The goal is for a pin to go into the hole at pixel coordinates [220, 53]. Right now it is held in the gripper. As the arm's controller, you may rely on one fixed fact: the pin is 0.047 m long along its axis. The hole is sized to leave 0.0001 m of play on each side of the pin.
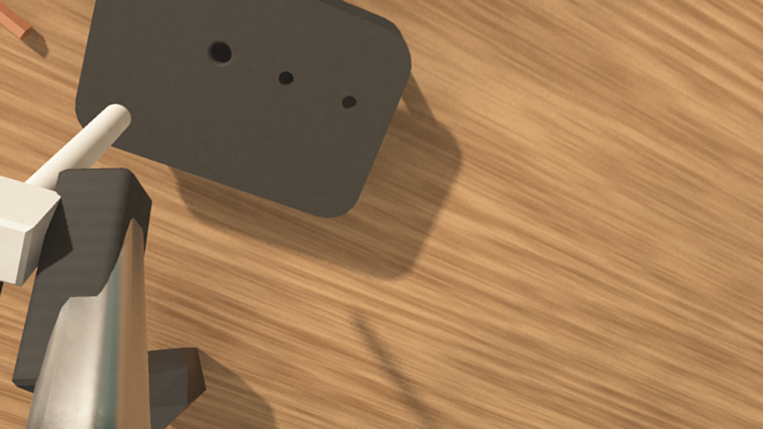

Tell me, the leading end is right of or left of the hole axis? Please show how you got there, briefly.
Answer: Leading end at x=118, y=116, hole at x=220, y=53
Gap along the axis ≈ 30.3 mm
Pushed straight in, it lands at x=168, y=75
Its miss has a component of 55.0 px left
Scale that way ≈ 4.86 px/mm
Offset = 55.0 / 4.86 = 11.3 mm
Answer: left
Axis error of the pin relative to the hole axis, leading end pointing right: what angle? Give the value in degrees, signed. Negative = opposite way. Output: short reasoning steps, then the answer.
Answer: Leading end at x=118, y=116
30 mm back along its center line: x=50, y=184
If it were straight, that would be at x=33, y=185
The difference has a component of 17.6 px right
At about 8.42 px/mm, that's 17.6 / 8.42 = 2.1 mm
Its rear end leans asin(2.1 / 30) = 4° that way, so its leading end points left
Answer: -4
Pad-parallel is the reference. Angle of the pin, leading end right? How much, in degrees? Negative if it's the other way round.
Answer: -4
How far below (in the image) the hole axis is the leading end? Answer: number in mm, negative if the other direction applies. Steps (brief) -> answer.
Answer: Leading end at x=118, y=116, hole at x=220, y=53
Gap along the axis ≈ 30.3 mm
Pushed straight in, it lands at x=168, y=75
Its miss has a component of 21.8 px down in the image
Scale that way ≈ 4.89 px/mm
Offset = 21.8 / 4.89 = 4.5 mm
Answer: 4.5
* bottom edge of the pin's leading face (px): x=120, y=125
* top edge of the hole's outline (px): x=219, y=42
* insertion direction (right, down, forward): [-0.04, -0.42, 0.91]
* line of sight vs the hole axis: 16 degrees
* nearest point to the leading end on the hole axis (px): x=184, y=88
